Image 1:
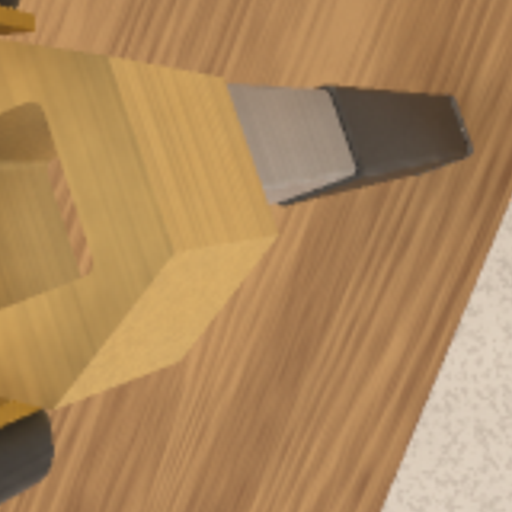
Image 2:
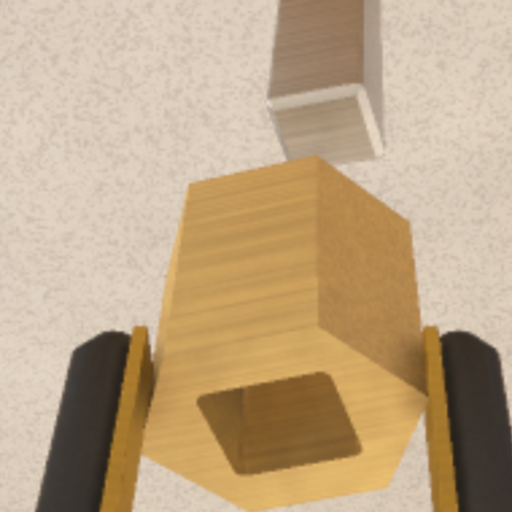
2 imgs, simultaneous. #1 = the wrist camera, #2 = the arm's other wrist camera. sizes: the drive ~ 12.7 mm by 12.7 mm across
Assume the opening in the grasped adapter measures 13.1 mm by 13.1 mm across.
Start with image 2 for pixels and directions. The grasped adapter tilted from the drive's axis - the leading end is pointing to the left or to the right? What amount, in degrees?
2 degrees left

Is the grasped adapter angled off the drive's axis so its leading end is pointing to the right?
no

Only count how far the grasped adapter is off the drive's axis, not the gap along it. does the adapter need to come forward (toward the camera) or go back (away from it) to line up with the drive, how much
forward, 3 mm

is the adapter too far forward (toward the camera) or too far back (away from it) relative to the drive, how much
too far back, 3 mm

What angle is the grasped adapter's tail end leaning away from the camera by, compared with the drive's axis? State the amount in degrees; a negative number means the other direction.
-1

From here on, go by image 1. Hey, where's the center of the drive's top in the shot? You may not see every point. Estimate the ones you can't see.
(165, 157)

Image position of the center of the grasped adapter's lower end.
(128, 205)

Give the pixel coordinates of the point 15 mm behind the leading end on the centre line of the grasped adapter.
(41, 211)

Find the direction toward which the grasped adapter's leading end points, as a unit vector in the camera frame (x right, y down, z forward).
[0.27, 0.03, 0.96]

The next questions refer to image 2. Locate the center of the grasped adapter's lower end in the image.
(286, 246)

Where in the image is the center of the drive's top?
(325, 135)

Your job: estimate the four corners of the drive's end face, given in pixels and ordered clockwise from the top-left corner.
(272, 110), (356, 95), (377, 158), (296, 172)

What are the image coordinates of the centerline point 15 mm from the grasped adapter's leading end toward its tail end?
(283, 360)

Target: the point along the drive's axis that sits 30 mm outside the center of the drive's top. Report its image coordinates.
(316, 340)

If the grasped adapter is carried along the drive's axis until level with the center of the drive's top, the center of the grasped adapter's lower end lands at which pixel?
(294, 150)

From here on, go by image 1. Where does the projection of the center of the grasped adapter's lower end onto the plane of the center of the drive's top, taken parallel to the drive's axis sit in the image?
(194, 194)

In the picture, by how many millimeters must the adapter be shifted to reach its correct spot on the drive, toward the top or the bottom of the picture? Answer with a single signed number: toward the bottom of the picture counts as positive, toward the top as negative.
-4 mm

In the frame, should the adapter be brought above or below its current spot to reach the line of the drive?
Above
